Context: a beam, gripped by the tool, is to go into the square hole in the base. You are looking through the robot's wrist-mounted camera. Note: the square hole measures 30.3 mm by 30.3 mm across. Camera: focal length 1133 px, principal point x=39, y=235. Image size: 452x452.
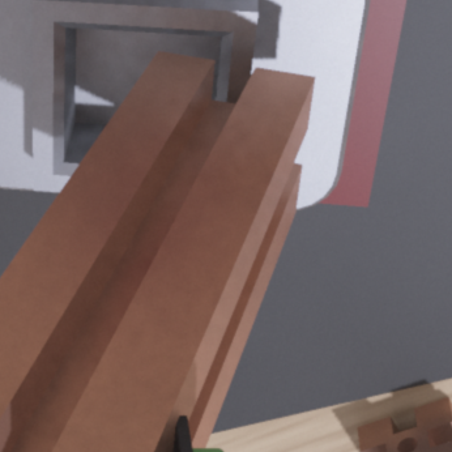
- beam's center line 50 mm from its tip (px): x=152, y=279

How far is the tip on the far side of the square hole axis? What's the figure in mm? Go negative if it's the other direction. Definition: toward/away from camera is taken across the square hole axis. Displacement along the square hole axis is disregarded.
+2

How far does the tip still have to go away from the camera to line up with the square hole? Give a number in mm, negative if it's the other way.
-2
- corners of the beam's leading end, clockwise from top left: x=158, y=50, x=315, y=76, x=295, y=211, x=151, y=182

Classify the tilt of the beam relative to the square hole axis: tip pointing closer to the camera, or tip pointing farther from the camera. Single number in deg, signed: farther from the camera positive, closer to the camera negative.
-2

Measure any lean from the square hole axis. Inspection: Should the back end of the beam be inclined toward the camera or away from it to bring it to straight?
The back end should be inclined 2° toward the camera.
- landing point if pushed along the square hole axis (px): x=228, y=122
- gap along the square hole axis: 4 mm
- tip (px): x=228, y=132
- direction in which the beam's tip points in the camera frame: [0.37, -0.54, 0.75]

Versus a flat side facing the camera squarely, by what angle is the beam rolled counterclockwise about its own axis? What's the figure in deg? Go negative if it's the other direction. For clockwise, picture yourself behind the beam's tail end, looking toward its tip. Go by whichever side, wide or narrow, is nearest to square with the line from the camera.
+19
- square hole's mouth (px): x=138, y=107
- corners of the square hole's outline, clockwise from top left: x=63, y=31, x=221, y=41, x=209, y=178, x=62, y=167

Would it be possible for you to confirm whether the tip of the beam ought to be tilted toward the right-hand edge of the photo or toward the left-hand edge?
It ought to be tilted toward the left-hand edge.

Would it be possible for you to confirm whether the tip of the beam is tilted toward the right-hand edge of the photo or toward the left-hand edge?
It is tilted toward the right-hand edge.
